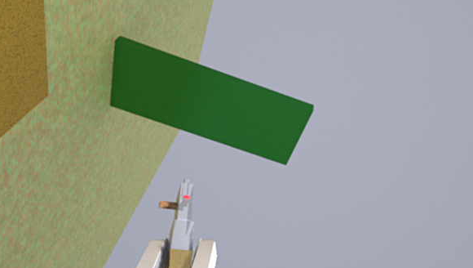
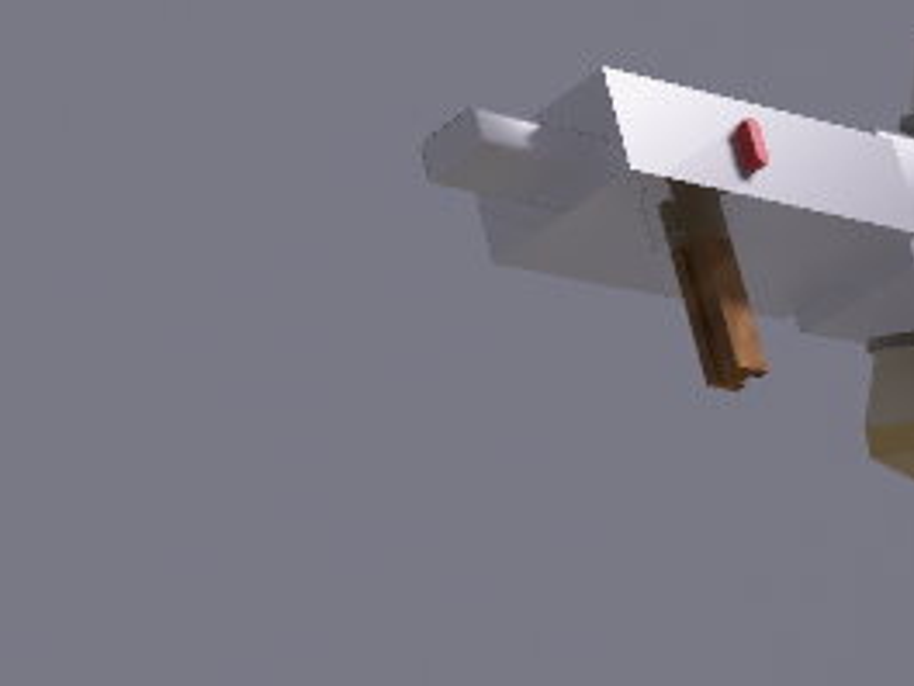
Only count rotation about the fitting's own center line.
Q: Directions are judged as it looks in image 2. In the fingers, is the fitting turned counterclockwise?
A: Yes
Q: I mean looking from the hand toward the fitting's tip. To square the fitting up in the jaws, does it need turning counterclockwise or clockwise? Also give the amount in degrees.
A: 21 degrees counterclockwise
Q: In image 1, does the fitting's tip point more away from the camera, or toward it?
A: Away
